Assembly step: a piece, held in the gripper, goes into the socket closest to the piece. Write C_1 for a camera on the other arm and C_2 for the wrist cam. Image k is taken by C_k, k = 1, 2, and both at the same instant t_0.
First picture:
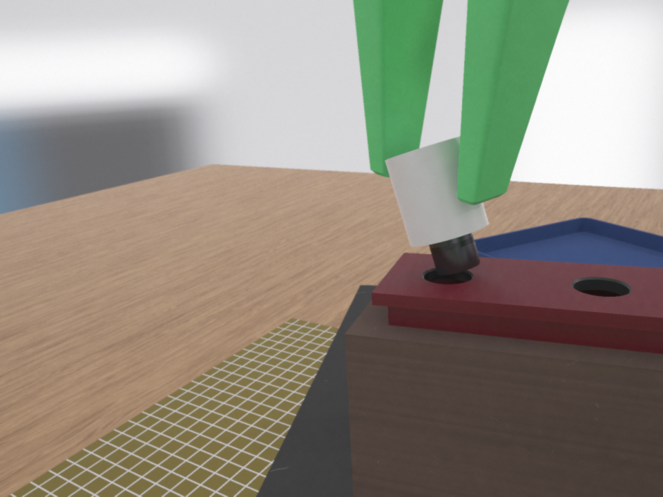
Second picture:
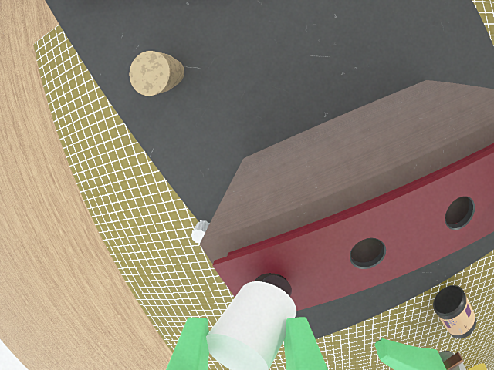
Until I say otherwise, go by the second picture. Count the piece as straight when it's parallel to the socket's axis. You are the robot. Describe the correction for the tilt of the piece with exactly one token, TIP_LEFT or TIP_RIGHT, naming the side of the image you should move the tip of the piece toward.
TIP_LEFT

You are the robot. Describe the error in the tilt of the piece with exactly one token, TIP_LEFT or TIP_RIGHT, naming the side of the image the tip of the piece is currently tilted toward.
TIP_RIGHT

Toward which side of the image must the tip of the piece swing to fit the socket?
Left

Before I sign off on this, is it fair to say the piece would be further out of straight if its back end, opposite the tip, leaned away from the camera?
Yes

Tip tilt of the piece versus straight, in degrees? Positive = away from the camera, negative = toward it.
-3°

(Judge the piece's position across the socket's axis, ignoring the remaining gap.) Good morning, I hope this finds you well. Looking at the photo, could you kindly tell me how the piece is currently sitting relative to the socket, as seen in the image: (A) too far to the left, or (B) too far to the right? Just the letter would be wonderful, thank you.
B

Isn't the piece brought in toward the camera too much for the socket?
Yes

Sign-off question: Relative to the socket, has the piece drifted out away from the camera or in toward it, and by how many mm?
In toward the camera, 1.8 mm

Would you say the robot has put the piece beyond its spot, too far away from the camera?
No
